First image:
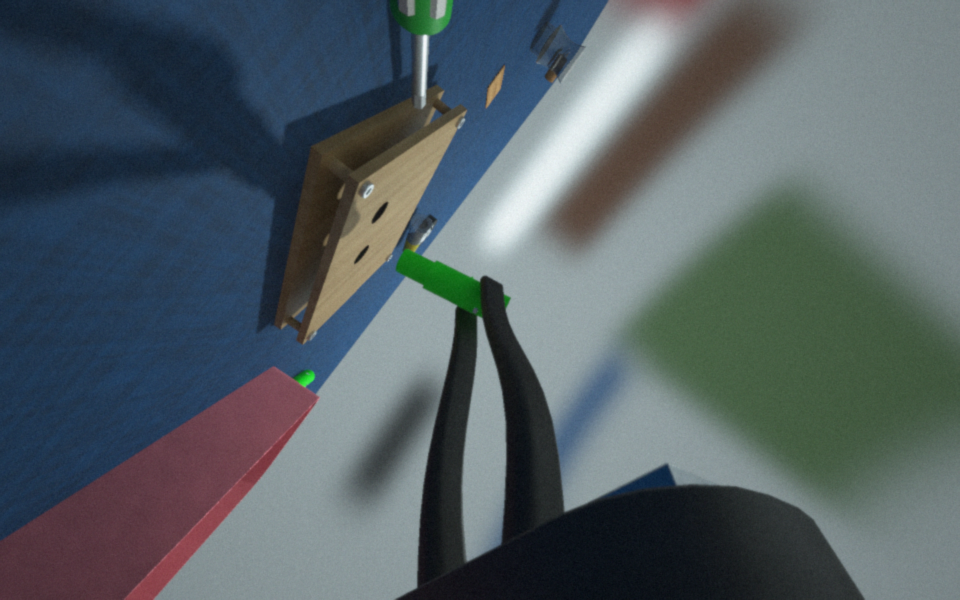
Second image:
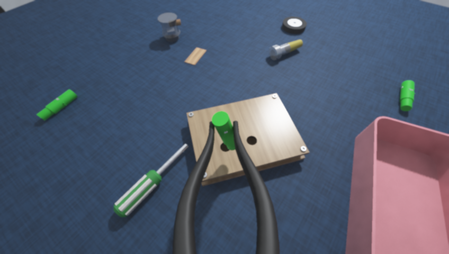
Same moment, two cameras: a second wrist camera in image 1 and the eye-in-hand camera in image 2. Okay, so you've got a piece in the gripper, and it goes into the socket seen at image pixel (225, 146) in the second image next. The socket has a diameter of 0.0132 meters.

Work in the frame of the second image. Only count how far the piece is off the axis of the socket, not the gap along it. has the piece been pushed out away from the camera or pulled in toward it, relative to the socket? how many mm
pulled in toward the camera, 9.5 mm
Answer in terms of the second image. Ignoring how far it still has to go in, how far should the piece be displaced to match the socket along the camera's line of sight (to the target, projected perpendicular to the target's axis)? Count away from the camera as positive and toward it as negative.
+9.5 mm
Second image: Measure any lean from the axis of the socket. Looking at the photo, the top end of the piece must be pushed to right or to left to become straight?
right
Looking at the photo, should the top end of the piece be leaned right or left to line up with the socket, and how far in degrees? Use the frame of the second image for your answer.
Right, 13°
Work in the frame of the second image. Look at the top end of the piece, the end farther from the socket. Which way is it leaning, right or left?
Left
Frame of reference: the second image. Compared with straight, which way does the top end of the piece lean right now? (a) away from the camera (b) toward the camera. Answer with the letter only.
b
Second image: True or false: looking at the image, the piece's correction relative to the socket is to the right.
False
